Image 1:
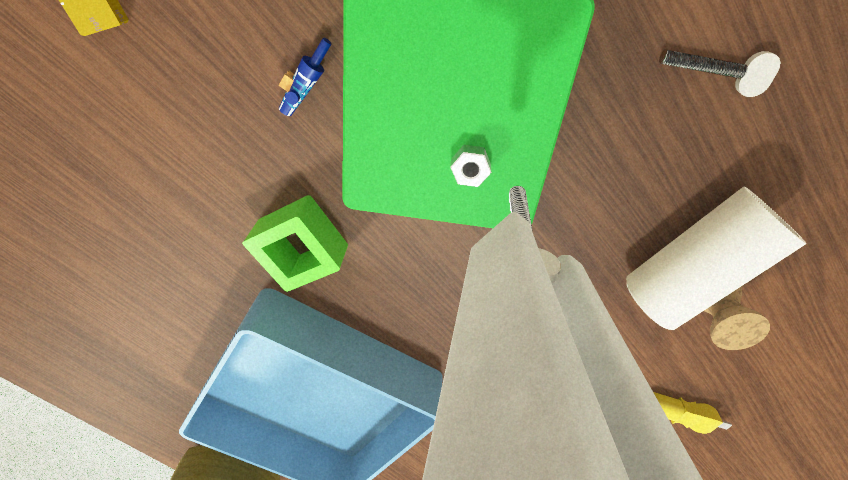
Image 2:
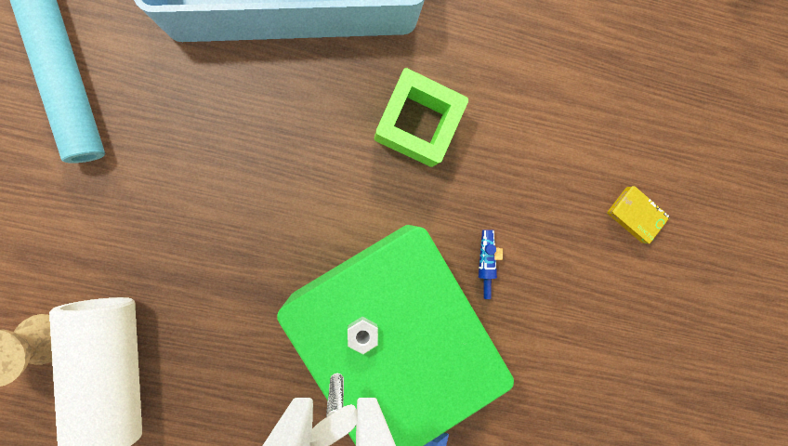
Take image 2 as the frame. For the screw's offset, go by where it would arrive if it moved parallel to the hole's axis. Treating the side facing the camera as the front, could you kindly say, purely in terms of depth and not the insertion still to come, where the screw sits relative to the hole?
Behind it

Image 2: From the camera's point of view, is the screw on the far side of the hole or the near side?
The far side

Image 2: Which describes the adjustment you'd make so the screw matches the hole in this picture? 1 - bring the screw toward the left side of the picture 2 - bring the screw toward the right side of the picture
2
